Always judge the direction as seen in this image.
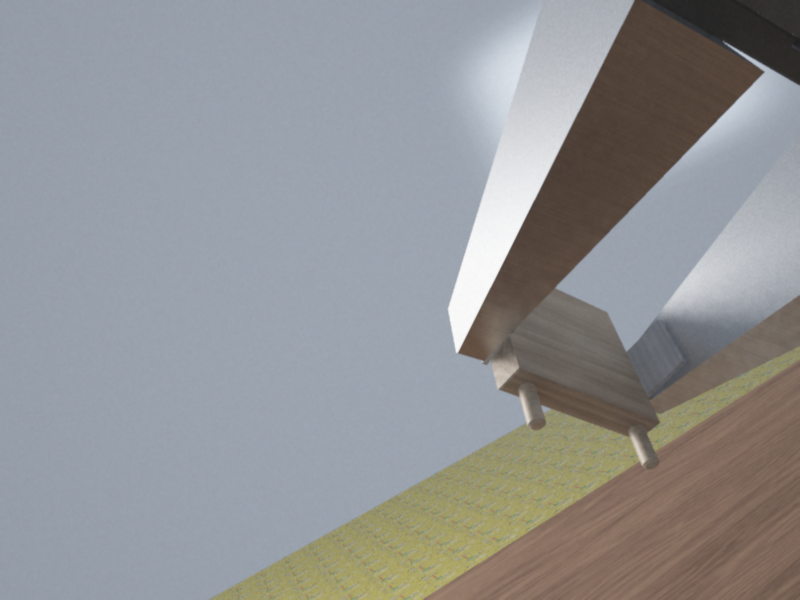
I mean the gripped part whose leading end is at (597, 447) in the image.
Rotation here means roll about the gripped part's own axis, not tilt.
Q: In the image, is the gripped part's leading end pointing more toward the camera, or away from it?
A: Toward
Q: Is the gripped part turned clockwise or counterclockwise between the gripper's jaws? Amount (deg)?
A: Clockwise, 4.8°
